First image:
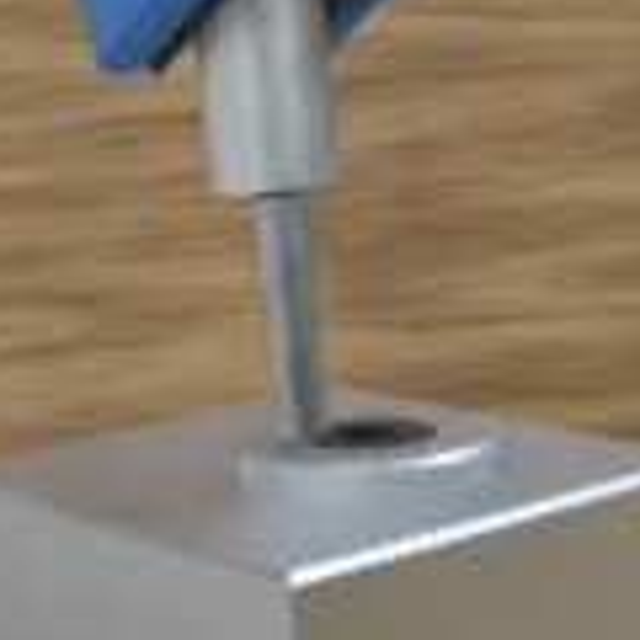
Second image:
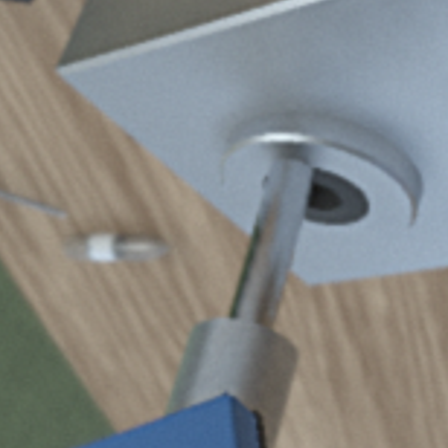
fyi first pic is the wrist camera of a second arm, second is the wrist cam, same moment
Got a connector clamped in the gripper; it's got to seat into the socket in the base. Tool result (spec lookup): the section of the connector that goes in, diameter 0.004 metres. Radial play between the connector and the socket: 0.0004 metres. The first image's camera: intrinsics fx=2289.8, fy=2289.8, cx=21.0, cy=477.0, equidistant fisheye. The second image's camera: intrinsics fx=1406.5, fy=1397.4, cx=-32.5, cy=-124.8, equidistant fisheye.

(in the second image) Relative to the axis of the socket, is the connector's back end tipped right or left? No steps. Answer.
right
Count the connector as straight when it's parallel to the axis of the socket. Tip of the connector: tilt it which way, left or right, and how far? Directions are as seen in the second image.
3° to the right
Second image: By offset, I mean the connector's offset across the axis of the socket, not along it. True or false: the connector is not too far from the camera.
True
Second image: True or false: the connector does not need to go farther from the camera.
False
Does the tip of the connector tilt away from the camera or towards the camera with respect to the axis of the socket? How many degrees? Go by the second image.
3° away
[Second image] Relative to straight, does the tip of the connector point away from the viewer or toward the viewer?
away
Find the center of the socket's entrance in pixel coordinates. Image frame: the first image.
(369, 434)
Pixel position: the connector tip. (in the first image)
(303, 441)
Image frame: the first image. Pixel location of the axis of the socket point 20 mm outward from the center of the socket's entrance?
(354, 154)
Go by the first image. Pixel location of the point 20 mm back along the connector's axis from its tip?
(274, 158)
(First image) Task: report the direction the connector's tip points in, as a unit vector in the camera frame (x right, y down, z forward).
[0.12, 0.98, 0.18]
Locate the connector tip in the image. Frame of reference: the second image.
(293, 166)
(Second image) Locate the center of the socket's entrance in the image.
(316, 196)
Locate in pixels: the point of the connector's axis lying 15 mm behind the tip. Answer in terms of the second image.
(253, 314)
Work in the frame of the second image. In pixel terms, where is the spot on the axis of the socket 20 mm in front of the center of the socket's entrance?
(252, 394)
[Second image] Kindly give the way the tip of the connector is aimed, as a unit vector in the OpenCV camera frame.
[0.34, -0.69, 0.64]
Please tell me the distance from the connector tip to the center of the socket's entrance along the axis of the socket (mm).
0.2
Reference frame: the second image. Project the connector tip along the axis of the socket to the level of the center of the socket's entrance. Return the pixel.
(294, 164)
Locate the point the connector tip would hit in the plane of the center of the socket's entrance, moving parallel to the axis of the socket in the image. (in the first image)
(303, 444)
